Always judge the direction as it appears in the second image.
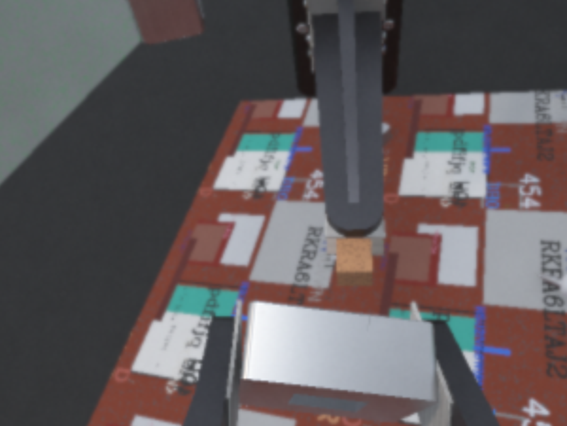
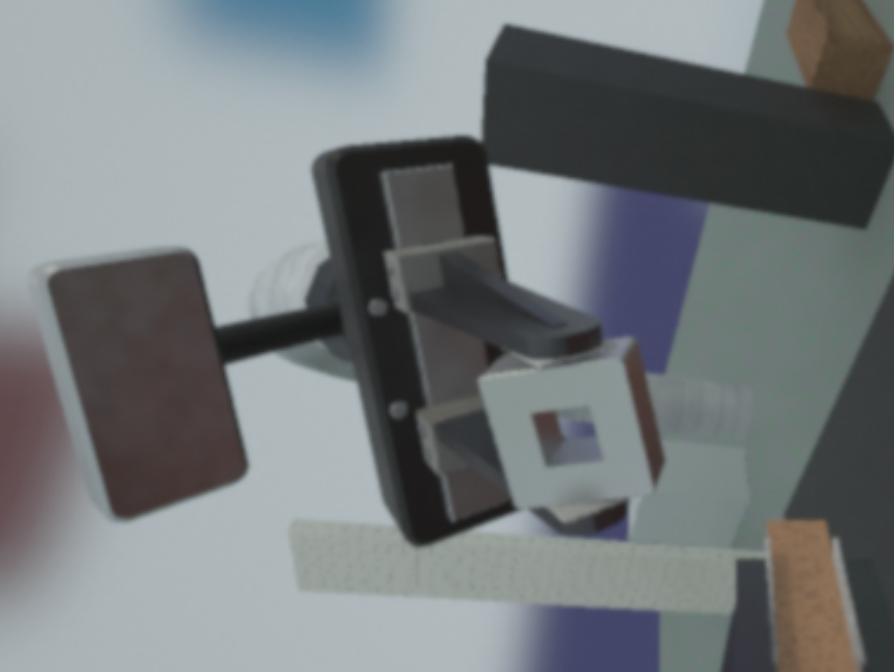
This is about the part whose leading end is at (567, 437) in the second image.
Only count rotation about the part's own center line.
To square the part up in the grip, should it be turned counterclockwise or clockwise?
Clockwise
